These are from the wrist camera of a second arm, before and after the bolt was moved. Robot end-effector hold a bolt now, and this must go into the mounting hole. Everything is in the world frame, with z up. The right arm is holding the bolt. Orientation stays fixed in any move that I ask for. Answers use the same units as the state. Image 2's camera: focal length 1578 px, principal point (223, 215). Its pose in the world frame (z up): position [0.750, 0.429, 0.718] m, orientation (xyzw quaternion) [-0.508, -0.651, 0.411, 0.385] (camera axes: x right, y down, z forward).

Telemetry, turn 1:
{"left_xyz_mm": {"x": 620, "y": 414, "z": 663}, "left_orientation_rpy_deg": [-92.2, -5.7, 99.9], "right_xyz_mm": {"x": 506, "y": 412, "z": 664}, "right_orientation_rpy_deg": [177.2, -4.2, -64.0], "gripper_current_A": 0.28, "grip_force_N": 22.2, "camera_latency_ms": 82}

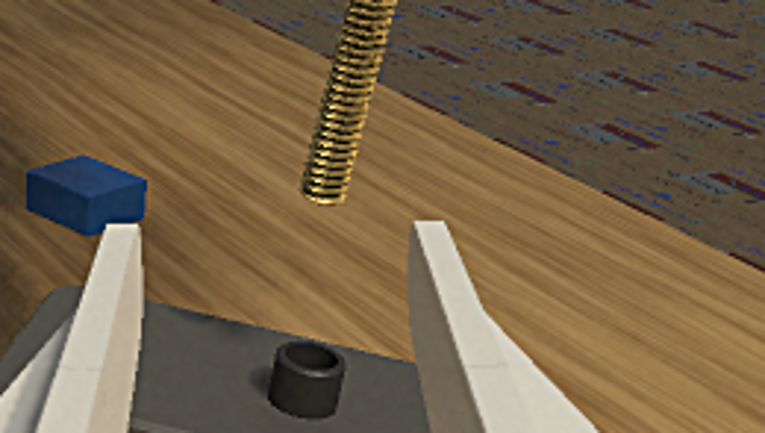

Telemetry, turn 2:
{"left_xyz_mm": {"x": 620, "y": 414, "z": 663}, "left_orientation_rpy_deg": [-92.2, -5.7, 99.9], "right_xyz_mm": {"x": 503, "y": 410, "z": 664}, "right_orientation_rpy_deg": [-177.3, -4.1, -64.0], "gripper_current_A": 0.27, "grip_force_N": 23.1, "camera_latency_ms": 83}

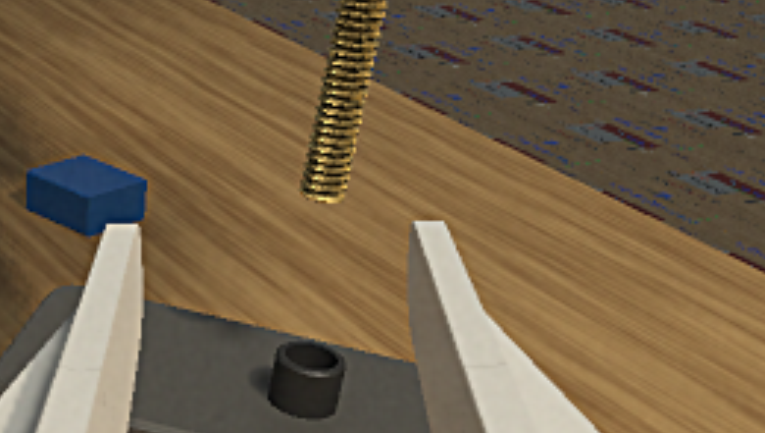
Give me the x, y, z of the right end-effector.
{"x": 503, "y": 410, "z": 664}
